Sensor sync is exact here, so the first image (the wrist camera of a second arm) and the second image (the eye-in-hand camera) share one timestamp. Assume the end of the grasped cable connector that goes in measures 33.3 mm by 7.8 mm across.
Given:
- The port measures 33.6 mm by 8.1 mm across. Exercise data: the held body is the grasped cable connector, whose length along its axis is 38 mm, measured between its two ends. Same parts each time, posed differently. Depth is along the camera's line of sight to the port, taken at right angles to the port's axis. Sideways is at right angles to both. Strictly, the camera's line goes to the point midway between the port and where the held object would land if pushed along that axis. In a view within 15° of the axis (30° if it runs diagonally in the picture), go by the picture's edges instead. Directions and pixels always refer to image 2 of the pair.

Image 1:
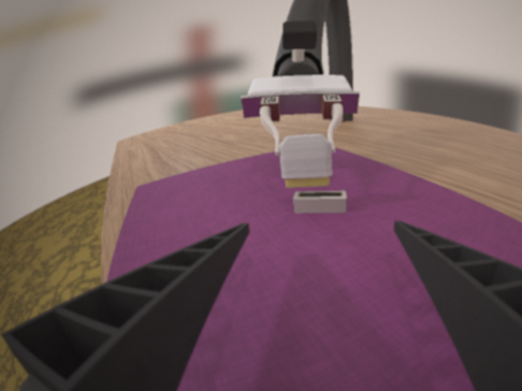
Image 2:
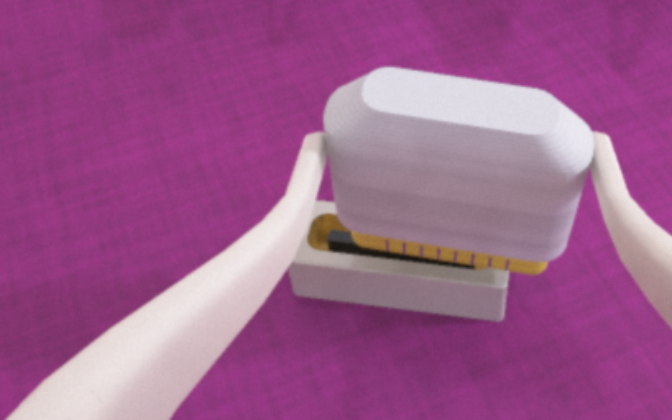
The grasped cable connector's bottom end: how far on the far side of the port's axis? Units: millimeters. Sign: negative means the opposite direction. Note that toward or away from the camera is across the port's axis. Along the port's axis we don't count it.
-4.8
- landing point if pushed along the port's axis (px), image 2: (450, 262)

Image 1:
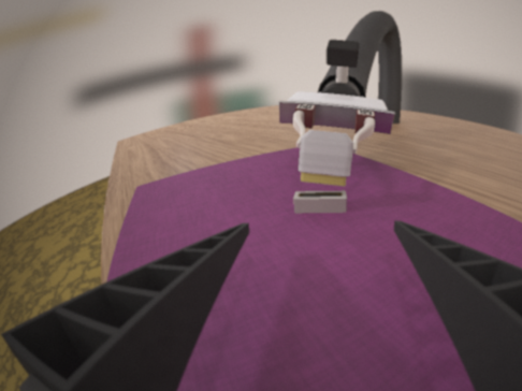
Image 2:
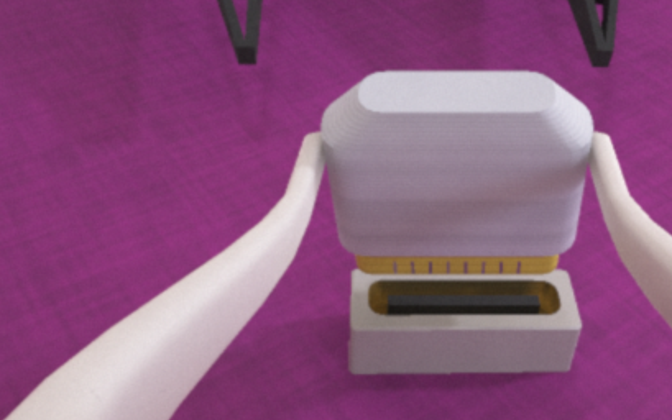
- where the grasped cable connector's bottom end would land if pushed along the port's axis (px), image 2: (451, 295)

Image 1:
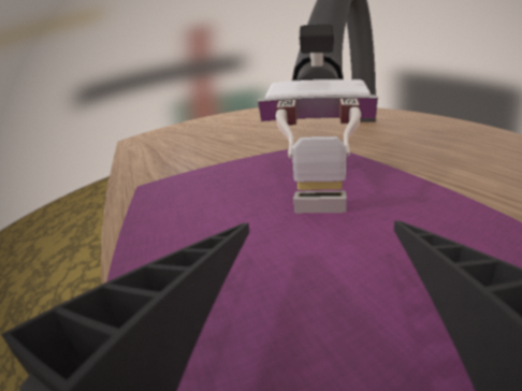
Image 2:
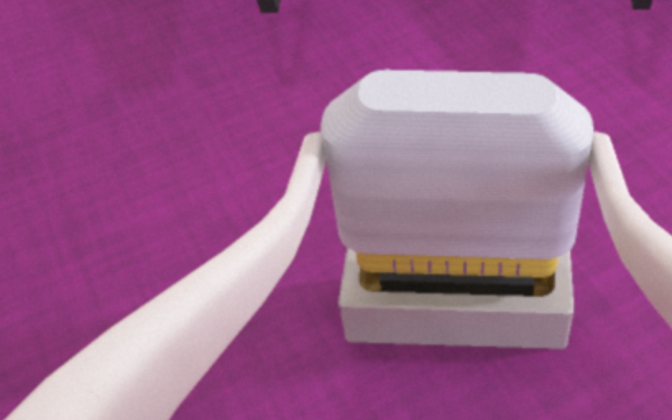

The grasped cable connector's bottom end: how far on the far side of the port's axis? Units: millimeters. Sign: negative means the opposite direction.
0.0
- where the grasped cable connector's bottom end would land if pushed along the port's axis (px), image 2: (456, 274)

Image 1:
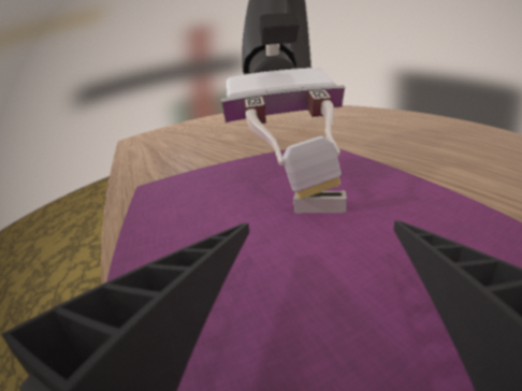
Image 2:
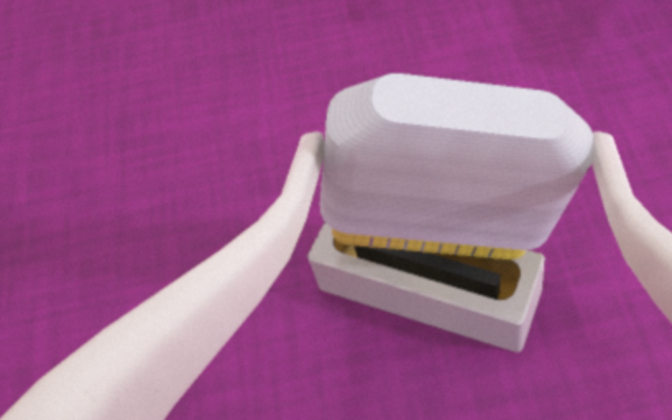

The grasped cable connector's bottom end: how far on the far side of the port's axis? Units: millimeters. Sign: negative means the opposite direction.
2.0
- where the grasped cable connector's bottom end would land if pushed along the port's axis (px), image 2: (432, 244)

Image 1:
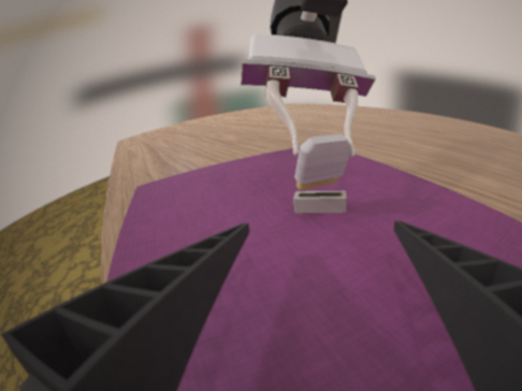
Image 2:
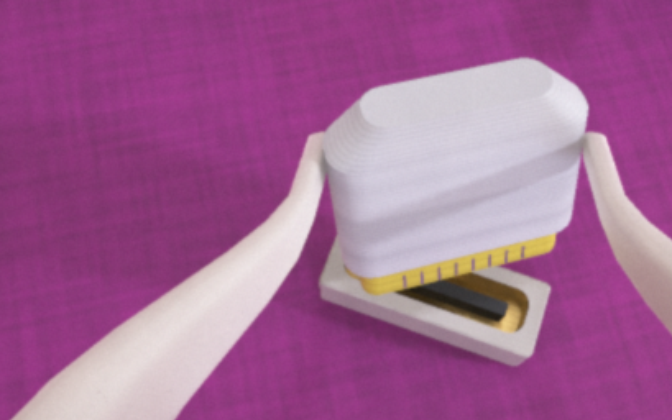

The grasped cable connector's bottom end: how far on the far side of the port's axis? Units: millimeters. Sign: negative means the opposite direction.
3.1
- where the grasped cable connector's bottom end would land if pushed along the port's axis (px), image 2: (449, 270)
